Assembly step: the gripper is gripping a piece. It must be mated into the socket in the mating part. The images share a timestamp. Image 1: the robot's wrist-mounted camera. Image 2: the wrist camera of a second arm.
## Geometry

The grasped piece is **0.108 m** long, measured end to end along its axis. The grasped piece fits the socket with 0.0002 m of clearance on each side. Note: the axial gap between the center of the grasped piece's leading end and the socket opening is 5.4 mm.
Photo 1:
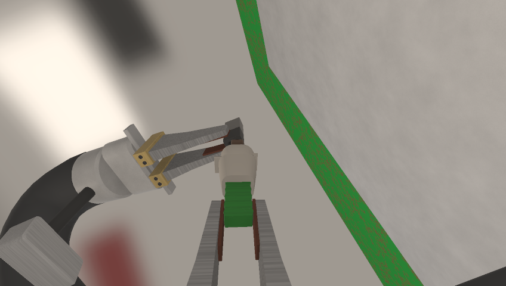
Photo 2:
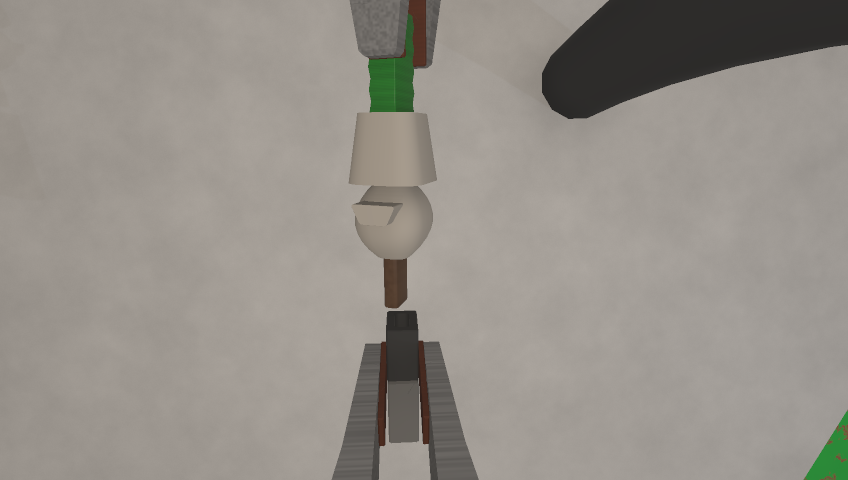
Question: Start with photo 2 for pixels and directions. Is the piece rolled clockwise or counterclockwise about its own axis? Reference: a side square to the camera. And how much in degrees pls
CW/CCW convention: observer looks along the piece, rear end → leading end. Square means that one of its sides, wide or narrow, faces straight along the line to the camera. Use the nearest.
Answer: Clockwise, 23°

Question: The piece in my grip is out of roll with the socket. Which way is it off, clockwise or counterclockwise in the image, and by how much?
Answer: Clockwise, by 23°.

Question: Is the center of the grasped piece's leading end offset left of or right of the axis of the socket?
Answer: Left

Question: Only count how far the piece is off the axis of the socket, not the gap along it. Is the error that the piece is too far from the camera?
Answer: Yes

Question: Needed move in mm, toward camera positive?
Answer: 5.0 mm

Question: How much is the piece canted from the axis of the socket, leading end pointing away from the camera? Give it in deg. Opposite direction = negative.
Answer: 0

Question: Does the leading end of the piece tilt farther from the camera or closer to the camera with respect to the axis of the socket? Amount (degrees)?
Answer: 0°
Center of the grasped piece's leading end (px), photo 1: (237, 142)
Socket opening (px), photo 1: (233, 143)
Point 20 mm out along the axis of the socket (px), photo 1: (233, 152)
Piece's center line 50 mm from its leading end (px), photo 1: (237, 169)
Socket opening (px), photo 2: (401, 320)
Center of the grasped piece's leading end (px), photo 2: (396, 302)
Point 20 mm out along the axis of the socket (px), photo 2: (401, 272)
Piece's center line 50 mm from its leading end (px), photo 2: (394, 179)
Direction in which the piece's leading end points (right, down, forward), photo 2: [0.00, 0.97, 0.24]
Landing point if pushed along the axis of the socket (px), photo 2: (396, 314)
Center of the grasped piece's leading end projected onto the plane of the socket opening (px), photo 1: (237, 139)

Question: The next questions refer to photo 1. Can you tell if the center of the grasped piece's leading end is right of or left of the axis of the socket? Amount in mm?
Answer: Right, 3.7 mm

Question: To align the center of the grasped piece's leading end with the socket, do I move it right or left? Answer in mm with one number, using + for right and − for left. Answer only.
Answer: -3.7
